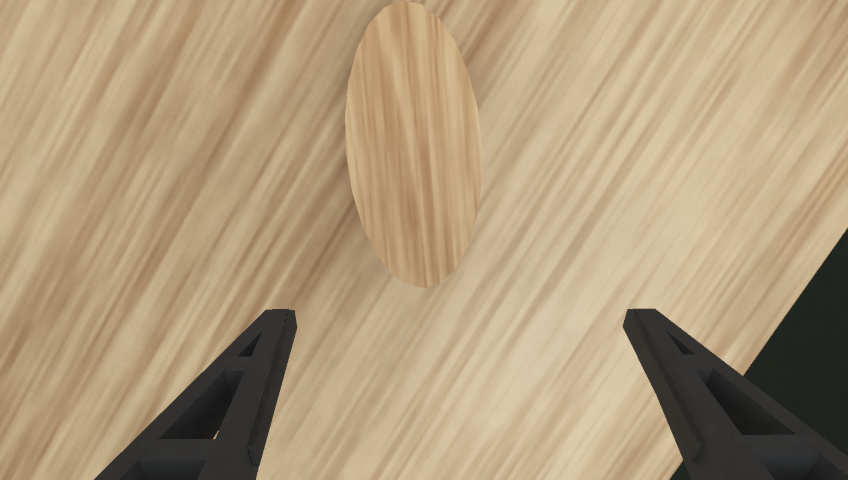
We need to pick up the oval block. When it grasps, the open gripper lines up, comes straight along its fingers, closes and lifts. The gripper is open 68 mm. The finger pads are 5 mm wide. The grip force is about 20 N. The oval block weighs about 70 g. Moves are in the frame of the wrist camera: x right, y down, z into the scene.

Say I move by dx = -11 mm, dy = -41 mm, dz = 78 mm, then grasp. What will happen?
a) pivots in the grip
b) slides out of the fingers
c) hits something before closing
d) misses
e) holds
d

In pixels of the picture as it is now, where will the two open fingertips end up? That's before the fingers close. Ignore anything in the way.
(318, 170) and (509, 171)

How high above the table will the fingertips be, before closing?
34 mm

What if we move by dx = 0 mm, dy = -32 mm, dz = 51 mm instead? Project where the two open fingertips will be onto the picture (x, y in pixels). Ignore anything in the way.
(337, 186) and (560, 187)

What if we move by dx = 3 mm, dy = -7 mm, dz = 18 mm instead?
(326, 277) and (607, 277)
